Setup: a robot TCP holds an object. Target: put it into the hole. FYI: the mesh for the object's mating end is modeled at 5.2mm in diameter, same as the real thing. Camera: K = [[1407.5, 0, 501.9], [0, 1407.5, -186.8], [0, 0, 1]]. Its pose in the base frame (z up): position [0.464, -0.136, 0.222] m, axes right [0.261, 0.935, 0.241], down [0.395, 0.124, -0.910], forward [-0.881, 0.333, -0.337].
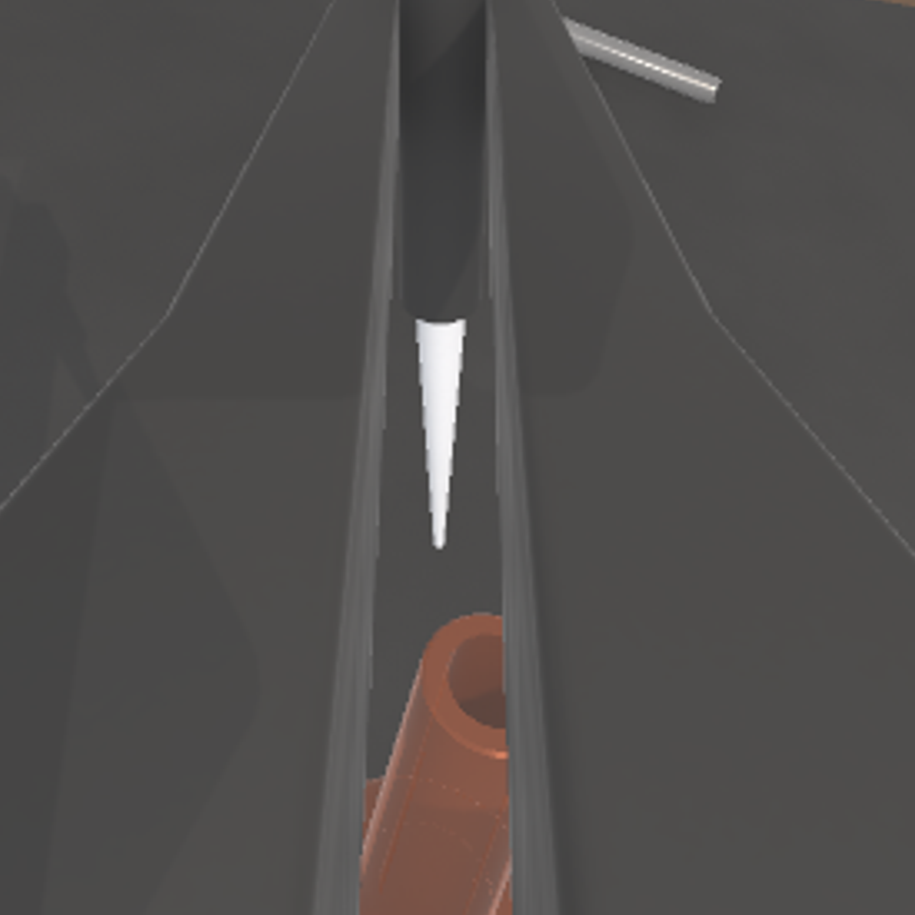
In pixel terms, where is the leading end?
(438,543)
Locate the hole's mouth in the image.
(496,680)
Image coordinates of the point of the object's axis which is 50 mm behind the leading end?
(442,160)
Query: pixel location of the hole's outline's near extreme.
(483,724)
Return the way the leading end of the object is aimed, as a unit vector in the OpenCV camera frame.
[-0.02, 0.93, 0.36]
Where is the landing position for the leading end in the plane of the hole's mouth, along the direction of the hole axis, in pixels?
(434,558)
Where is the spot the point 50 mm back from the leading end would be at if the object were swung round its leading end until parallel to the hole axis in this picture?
(553,169)
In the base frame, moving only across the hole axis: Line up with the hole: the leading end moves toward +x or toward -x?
+x
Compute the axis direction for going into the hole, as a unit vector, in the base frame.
[0.00, 0.00, -1.00]
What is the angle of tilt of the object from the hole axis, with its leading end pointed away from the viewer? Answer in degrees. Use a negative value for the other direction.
4
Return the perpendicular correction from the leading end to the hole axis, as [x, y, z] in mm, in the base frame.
[14.6, 3.3, 0.0]
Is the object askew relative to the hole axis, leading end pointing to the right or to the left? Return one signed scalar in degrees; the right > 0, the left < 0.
12
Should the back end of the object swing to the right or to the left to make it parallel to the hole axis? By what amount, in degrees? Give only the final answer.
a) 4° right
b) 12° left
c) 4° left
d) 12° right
d
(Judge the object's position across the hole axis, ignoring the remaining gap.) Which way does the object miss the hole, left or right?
left
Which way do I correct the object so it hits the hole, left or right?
right
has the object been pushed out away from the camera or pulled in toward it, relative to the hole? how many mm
pushed out away from the camera, 11 mm
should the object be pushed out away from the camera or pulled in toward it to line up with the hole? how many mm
pulled in toward the camera, 11 mm
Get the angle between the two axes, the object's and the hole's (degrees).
13°
